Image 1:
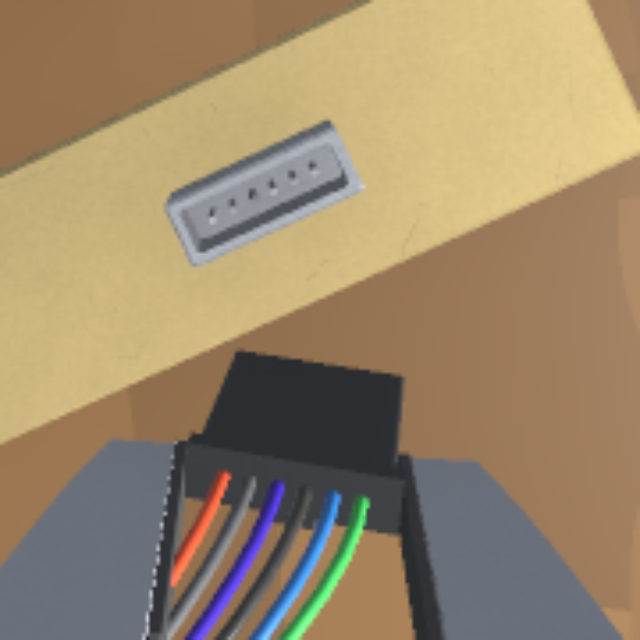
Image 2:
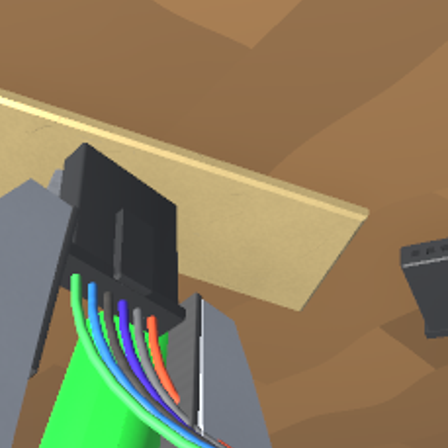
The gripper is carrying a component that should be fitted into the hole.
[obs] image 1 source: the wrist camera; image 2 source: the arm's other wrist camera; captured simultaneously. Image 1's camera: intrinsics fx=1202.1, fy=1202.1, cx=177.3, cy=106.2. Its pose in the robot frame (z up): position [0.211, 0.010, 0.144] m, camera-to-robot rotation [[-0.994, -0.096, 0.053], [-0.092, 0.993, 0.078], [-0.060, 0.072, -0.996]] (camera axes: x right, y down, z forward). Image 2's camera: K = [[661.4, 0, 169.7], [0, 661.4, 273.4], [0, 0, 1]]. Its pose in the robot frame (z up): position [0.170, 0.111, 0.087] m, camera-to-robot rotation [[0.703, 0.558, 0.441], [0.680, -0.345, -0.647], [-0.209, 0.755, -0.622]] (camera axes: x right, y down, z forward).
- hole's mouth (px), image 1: (263, 198)
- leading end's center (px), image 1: (317, 383)
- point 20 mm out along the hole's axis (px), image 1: (266, 230)
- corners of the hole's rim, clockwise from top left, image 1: (177, 211), (329, 141), (350, 184), (198, 254)
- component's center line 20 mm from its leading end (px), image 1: (293, 479)
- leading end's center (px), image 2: (122, 183)
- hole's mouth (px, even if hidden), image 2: (93, 238)
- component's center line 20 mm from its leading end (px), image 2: (116, 288)
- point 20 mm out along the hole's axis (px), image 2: (57, 330)
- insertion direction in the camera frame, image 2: [0.21, -0.75, 0.62]
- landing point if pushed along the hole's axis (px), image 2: (130, 163)
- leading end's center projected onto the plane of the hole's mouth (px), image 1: (314, 370)
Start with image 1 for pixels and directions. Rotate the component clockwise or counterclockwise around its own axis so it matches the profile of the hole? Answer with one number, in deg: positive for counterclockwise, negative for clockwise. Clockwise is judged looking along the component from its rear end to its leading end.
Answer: 31
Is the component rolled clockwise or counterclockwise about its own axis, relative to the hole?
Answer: clockwise
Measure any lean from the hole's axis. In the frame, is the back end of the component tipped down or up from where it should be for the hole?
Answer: down
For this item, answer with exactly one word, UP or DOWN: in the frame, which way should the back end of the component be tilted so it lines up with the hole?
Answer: UP
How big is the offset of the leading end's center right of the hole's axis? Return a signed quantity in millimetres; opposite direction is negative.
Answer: 5.7
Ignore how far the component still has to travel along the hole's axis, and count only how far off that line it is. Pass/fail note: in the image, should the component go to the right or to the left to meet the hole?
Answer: To the left
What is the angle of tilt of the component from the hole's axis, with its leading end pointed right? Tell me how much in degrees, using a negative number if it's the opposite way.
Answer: 9
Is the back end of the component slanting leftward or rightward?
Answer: It slants leftward.
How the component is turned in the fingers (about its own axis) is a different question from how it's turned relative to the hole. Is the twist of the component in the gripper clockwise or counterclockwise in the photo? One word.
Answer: clockwise
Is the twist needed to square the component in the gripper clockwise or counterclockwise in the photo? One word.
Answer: counterclockwise
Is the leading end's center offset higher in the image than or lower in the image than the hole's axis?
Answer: lower
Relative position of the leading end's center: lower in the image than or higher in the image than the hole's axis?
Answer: lower
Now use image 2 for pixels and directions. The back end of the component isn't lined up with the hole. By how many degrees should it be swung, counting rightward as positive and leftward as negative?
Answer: -12°
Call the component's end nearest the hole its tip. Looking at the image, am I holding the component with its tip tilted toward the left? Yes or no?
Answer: Yes
